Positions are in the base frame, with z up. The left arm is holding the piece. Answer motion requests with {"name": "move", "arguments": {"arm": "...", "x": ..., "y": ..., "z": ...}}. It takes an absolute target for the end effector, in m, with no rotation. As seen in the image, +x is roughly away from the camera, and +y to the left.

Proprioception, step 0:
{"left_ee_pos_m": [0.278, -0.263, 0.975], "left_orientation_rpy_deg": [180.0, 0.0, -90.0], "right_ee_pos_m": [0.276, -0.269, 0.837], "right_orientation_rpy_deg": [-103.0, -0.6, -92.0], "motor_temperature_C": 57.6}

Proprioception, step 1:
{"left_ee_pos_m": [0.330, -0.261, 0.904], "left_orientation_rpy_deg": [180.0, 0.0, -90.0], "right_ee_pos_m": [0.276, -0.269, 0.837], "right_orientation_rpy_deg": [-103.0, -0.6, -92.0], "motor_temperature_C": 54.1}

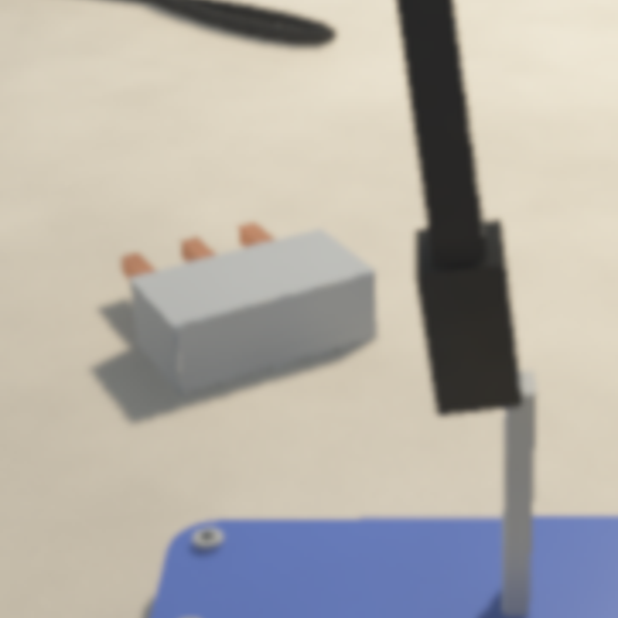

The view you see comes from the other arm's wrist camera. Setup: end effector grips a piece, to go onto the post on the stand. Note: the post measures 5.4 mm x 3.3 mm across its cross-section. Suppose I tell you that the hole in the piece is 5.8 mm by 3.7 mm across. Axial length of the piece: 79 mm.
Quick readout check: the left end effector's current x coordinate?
0.330 m
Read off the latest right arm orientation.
[-103.0, -0.6, -92.0]
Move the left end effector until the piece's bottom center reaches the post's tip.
{"name": "move", "arguments": {"arm": "left", "x": 0.335, "y": -0.266, "z": 0.902}}
